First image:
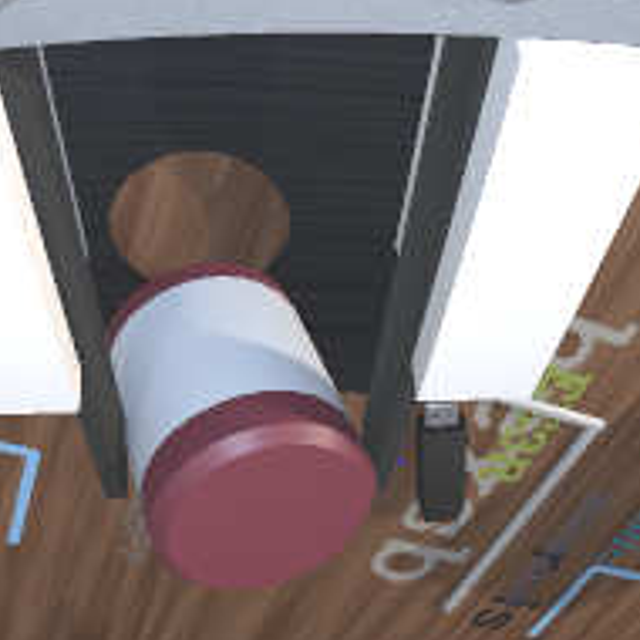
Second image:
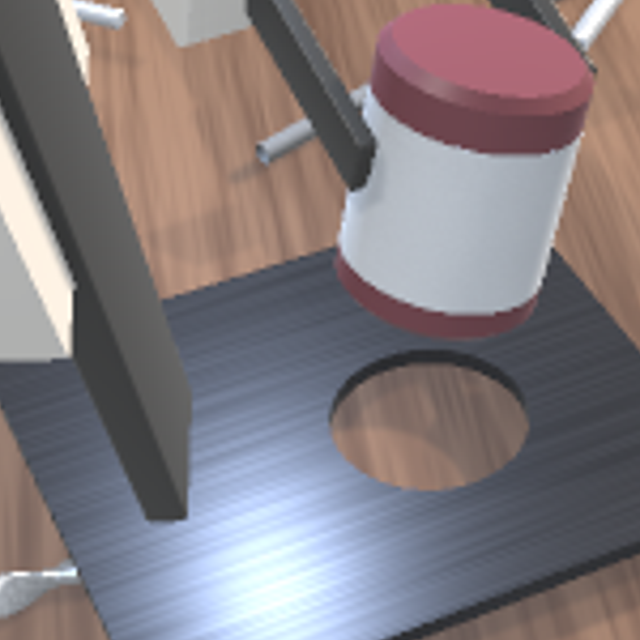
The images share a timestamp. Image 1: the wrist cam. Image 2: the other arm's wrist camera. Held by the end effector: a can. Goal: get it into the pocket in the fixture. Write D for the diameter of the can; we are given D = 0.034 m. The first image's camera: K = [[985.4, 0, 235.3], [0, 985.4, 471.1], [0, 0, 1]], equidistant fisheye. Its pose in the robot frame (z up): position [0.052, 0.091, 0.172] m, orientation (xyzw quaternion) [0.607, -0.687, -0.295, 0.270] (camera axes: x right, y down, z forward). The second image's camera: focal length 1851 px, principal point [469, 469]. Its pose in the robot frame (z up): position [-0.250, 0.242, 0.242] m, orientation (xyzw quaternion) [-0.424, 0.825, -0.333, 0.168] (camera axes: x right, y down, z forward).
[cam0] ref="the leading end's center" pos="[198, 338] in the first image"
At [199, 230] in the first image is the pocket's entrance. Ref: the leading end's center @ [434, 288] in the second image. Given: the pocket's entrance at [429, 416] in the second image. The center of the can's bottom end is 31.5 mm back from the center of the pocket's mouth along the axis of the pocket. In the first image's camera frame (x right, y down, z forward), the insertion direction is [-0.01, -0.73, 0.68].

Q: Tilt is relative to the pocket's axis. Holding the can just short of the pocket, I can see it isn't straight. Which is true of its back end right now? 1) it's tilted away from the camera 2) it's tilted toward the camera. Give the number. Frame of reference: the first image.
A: 2
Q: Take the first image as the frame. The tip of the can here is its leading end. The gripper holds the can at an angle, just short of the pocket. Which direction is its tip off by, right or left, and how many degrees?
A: Left, 14 degrees
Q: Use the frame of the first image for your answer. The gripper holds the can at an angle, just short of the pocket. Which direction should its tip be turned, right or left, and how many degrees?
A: Right, 14 degrees
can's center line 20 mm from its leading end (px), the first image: [227, 412]
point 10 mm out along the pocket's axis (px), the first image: [198, 259]
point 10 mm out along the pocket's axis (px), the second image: [428, 376]
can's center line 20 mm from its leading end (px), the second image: [458, 184]
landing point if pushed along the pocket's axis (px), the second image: [436, 422]
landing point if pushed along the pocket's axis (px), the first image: [201, 238]
